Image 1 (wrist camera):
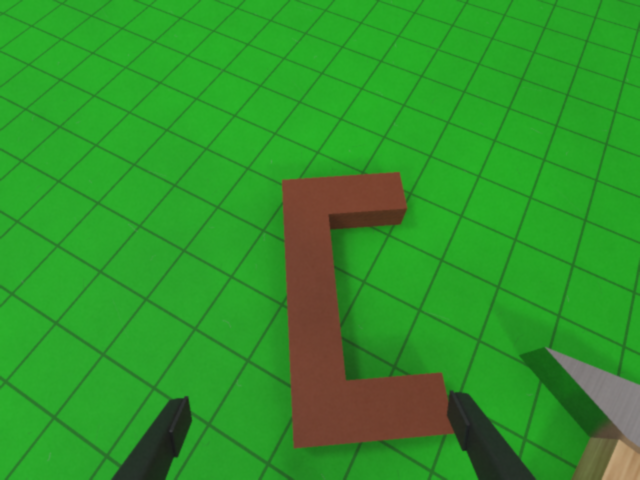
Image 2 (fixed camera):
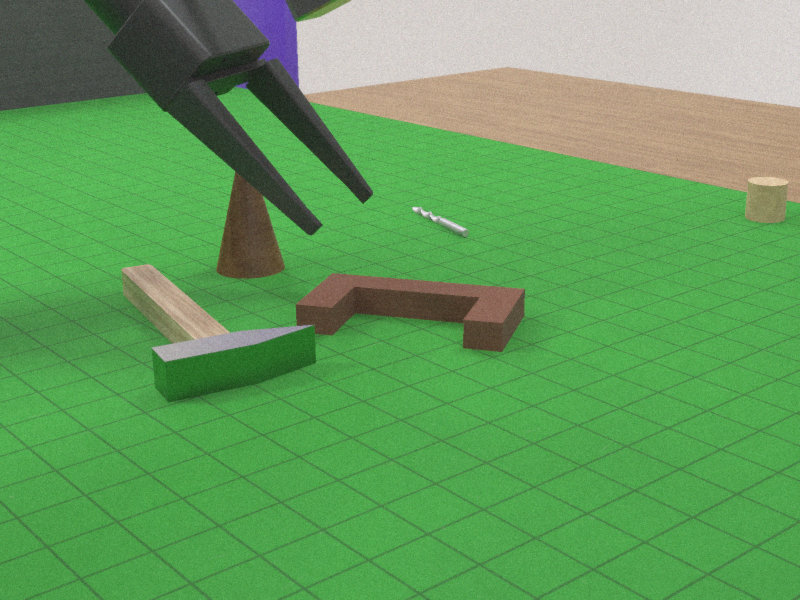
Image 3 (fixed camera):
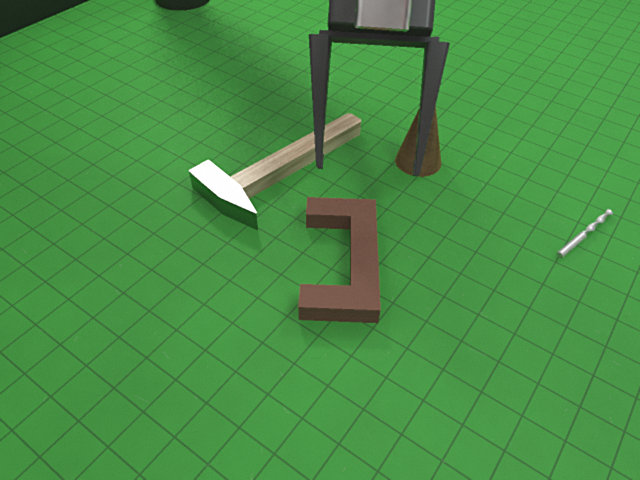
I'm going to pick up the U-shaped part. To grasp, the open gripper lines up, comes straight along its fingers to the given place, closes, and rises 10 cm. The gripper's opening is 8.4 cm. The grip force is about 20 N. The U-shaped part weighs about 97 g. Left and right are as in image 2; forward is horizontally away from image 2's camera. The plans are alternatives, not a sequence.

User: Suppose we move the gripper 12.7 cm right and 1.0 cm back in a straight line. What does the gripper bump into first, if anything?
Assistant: Nothing

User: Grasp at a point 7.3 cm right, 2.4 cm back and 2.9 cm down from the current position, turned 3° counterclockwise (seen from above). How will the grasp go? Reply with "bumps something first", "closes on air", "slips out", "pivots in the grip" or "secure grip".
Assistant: closes on air

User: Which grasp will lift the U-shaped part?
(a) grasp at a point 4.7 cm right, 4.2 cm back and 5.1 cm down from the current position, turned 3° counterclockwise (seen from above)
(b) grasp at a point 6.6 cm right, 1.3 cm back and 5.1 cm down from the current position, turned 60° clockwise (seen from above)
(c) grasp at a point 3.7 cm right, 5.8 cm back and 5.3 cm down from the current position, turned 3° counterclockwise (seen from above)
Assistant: (a)

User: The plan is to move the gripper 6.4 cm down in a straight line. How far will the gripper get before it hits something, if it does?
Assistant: About 4.3 cm

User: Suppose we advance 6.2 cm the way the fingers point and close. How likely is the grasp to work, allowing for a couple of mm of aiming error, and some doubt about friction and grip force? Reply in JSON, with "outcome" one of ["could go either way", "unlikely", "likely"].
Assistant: {"outcome": "could go either way"}

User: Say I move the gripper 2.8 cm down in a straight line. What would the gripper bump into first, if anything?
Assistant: Nothing

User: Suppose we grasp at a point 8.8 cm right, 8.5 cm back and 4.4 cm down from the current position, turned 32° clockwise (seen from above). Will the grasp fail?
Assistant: Yes

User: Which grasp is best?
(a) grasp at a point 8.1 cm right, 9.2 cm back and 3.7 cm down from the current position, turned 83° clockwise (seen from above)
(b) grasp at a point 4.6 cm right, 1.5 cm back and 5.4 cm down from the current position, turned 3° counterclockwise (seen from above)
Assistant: (b)

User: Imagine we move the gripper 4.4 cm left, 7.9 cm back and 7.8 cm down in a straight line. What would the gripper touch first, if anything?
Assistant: The U-shaped part
